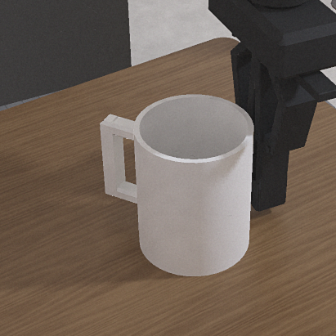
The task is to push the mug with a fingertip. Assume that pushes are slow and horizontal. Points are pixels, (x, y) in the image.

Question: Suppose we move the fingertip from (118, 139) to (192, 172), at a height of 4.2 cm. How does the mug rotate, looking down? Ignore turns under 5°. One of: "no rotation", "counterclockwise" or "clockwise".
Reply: clockwise
